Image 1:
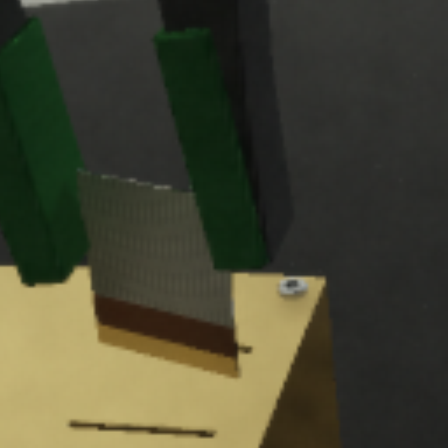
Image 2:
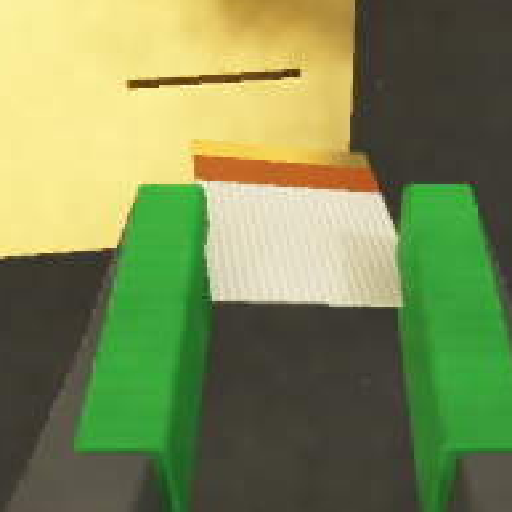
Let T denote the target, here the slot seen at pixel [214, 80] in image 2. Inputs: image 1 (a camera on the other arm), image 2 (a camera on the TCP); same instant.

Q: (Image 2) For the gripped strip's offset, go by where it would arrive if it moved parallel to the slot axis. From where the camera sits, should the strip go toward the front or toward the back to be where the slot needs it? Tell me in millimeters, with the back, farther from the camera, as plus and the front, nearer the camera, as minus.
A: -2.7 mm

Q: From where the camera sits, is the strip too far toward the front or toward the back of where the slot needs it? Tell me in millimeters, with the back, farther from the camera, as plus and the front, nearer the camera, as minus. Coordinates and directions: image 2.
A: +2.7 mm

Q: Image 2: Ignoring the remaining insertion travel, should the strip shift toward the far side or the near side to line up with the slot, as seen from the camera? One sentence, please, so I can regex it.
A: It should shift toward the near side.

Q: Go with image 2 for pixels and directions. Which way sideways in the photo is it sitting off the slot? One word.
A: right

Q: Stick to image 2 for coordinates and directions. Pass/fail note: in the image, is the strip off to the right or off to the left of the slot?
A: Off to the right

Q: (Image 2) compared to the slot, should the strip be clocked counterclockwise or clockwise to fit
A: counterclockwise

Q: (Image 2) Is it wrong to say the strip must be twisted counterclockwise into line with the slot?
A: No

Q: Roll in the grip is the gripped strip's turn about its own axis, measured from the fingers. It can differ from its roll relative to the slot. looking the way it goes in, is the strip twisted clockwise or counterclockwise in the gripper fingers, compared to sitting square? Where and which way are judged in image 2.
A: clockwise

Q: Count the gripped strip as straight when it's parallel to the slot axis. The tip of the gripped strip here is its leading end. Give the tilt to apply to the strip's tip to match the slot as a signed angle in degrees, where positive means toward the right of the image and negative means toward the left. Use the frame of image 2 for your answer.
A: +3°
